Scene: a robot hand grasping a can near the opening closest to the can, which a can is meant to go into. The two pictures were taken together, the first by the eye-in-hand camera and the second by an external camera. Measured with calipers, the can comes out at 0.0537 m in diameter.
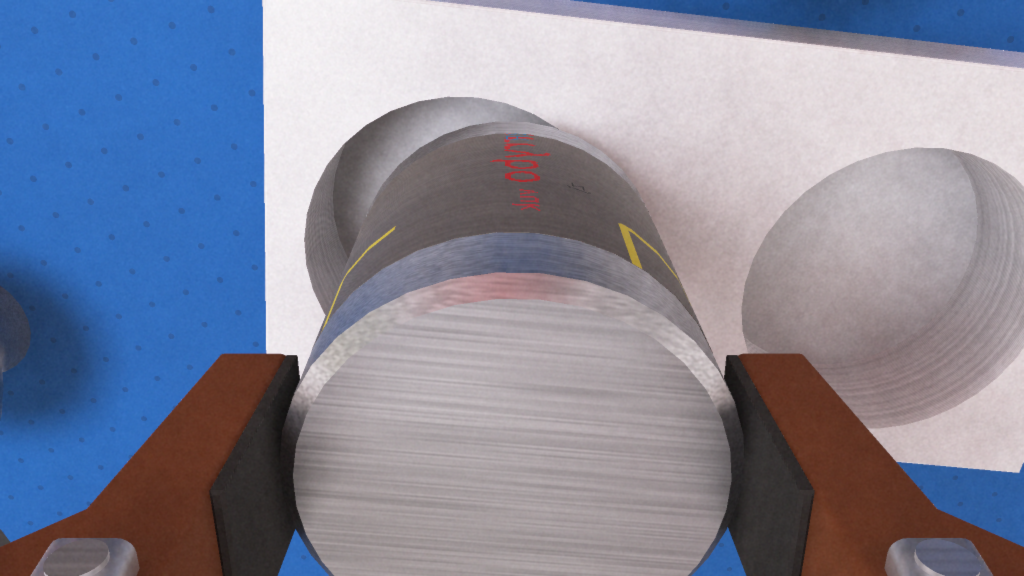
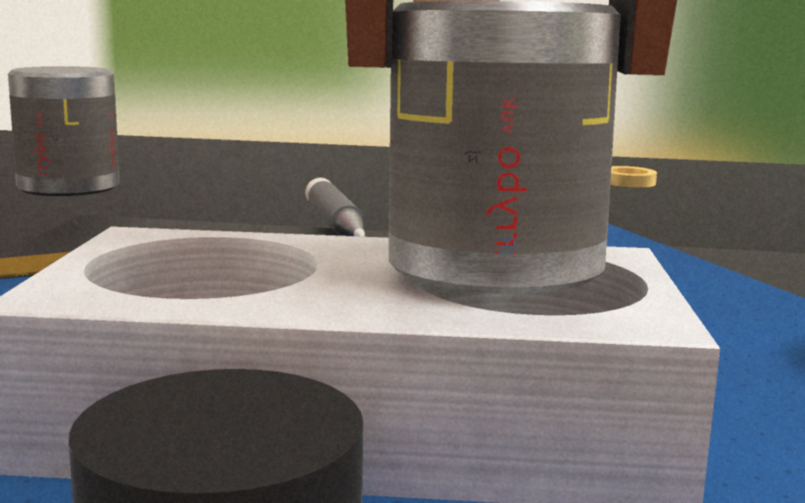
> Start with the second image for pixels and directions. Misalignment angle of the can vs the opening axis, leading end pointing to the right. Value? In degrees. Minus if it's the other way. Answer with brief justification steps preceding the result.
Leading end at (495, 268)
50 mm back along its center line: (502, 64)
If it were straight, that would be at (505, 65)
The difference has a component of 3.1 px to the left
At about 4.22 px/mm, that's 3.1 / 4.22 = 0.7 mm
Its rear end leans asin(0.7 / 50) = 1° that way, so its leading end points to the right
So: 1
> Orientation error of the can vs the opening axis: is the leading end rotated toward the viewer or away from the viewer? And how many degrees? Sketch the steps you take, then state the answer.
If it were straight, the can would be seen about 74° from end-on
It's seen about 77° from end-on
Its rear end leans 77 - 74 = 3° away from the viewer, so its leading end points toward the viewer
So: toward, 3 degrees
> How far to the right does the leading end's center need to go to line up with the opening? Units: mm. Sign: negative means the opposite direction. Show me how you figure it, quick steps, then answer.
Leading end at (495, 268), opening at (528, 278)
Gap along the axis ≈ 2.4 mm
Pushed straight in, it lands at (494, 277)
Its miss has a component of 33.9 px to the left
Scale that way ≈ 4.02 px/mm
Offset = 33.9 / 4.02 = 8.4 mm
So: 8.4
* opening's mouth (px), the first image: (462, 255)
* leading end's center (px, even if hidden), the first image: (508, 262)
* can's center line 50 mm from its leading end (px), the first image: (511, 422)
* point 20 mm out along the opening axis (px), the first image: (456, 299)
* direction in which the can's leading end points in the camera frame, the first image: [-0.01, -0.44, 0.90]
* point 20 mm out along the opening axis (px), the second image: (533, 200)
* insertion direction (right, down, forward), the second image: [-0.02, 0.97, 0.25]
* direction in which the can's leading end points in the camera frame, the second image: [-0.02, 0.98, 0.21]
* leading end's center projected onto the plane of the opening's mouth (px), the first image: (508, 258)
